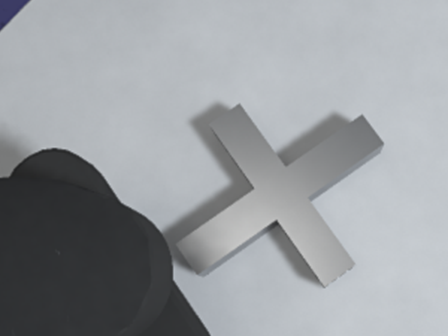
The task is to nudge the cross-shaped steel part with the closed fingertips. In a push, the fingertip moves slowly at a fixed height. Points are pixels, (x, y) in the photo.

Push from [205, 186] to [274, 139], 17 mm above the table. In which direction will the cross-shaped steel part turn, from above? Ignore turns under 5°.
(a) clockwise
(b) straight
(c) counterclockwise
a
